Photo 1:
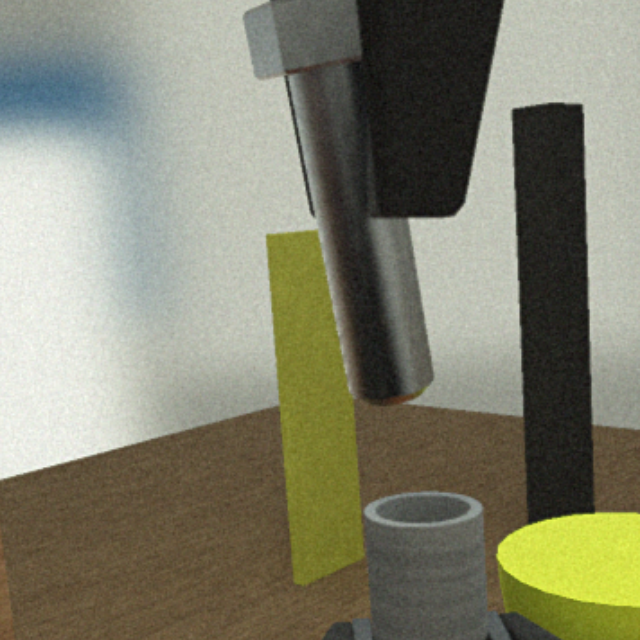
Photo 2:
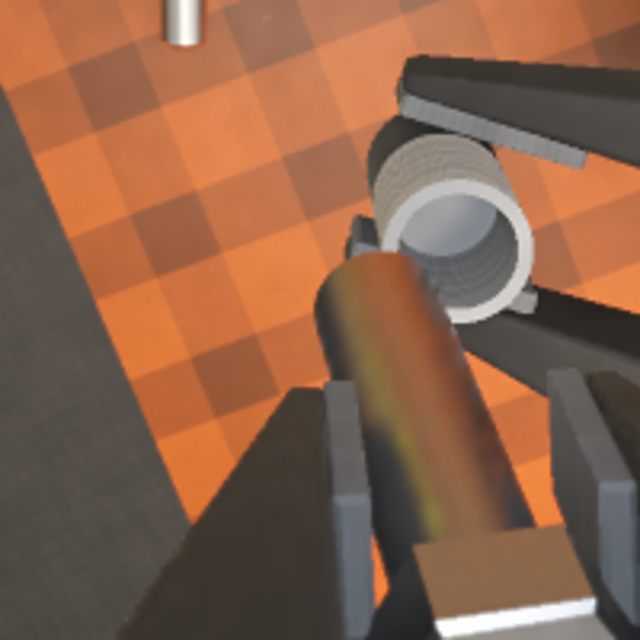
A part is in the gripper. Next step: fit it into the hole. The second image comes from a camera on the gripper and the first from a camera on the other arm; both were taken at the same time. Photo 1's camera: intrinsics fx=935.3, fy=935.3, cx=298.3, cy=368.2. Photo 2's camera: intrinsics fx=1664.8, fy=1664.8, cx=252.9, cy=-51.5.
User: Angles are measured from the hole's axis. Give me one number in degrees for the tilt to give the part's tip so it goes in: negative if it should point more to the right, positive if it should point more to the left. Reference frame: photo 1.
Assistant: +6°

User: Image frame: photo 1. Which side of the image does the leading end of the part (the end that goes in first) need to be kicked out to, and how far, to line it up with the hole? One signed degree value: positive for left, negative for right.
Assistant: 6°

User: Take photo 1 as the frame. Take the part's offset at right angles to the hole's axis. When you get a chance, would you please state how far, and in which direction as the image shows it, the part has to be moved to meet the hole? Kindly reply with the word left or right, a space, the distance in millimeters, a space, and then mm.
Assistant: right 2.8 mm

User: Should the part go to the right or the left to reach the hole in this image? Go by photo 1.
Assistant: The right

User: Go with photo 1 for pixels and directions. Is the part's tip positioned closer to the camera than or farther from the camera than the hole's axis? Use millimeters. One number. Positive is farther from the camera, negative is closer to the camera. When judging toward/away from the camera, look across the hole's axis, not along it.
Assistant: 8.4

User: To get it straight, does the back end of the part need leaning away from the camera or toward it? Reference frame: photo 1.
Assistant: Away from the camera

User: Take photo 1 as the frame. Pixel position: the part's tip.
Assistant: (393, 393)

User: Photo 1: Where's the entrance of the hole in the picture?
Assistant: (422, 508)

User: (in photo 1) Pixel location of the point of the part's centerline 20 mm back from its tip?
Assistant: (366, 241)

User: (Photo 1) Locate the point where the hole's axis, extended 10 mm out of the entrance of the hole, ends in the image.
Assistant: (418, 427)

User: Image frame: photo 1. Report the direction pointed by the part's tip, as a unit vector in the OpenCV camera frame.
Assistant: [0.20, 0.93, 0.30]

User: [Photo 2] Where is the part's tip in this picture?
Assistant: (373, 298)

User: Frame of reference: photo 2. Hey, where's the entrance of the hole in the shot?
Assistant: (458, 252)

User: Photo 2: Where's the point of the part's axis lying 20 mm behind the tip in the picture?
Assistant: (421, 436)

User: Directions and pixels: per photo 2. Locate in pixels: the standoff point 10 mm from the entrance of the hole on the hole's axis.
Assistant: (470, 291)

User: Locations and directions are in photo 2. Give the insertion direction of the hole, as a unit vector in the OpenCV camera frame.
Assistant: [0.01, -0.17, 0.99]

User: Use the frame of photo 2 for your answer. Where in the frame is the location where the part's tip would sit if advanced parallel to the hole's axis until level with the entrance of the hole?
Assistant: (364, 247)

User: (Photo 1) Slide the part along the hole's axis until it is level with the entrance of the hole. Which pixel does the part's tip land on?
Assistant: (399, 490)
